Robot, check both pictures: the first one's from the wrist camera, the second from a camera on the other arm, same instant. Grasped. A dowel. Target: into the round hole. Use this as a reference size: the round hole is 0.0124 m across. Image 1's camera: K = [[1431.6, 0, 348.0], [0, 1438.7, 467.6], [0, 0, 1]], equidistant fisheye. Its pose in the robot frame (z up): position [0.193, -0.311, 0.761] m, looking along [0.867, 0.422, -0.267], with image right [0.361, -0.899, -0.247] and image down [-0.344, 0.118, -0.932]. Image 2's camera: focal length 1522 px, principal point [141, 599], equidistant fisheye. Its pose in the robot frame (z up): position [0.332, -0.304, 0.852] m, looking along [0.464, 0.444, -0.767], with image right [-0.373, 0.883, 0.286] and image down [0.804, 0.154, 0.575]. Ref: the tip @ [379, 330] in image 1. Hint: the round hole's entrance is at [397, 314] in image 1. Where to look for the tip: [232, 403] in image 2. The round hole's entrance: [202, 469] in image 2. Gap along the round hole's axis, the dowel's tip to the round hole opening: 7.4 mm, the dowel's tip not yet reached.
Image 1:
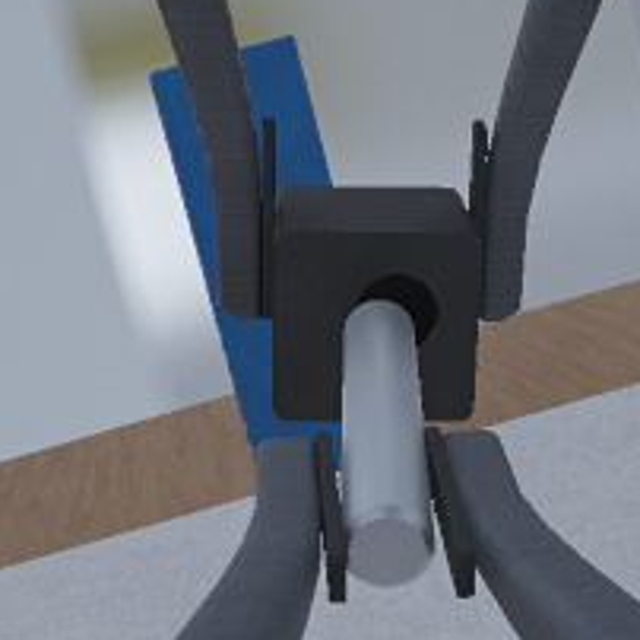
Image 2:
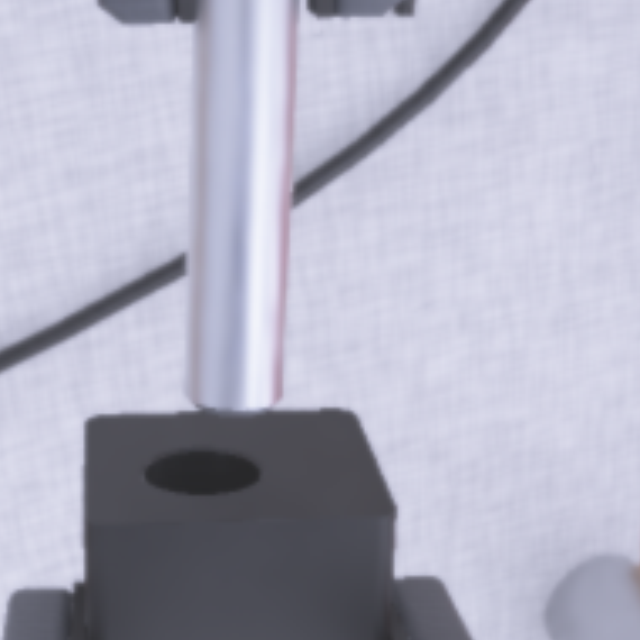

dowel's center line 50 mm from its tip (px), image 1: [385, 484]
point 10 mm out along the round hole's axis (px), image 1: [401, 336]
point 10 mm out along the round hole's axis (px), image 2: [201, 381]
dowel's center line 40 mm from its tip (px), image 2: [245, 17]
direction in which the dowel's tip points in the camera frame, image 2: [-0.02, 0.90, 0.44]
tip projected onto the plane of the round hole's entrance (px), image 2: [232, 469]
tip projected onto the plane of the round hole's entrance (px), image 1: [376, 314]

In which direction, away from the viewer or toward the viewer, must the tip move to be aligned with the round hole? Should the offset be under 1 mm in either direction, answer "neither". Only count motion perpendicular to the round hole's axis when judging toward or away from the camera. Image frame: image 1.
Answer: neither

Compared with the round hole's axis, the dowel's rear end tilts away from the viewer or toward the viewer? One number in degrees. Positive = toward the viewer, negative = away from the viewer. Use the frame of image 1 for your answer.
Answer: -1

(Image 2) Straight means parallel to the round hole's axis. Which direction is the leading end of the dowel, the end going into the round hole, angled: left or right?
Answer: left

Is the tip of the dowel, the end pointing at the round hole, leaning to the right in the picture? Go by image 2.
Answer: No
